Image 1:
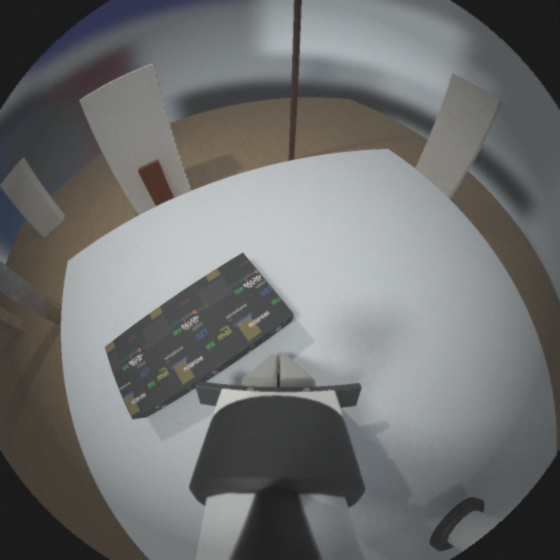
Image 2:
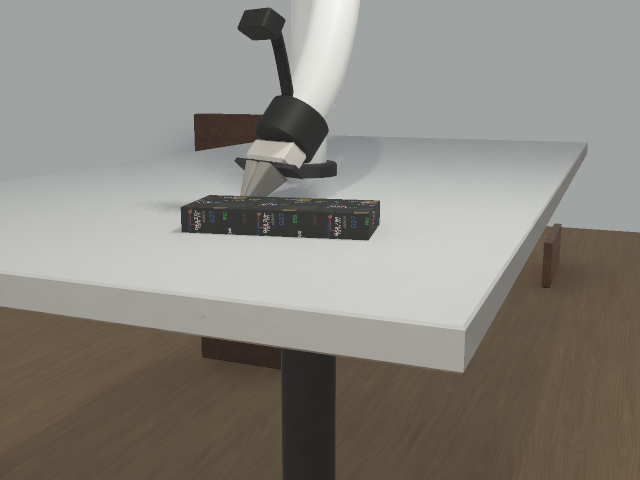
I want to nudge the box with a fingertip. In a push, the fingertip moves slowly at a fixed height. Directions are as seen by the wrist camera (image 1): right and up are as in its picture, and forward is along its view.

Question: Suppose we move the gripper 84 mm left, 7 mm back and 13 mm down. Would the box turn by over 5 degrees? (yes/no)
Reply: yes

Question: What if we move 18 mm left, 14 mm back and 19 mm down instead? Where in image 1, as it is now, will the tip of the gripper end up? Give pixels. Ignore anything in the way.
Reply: [255, 387]
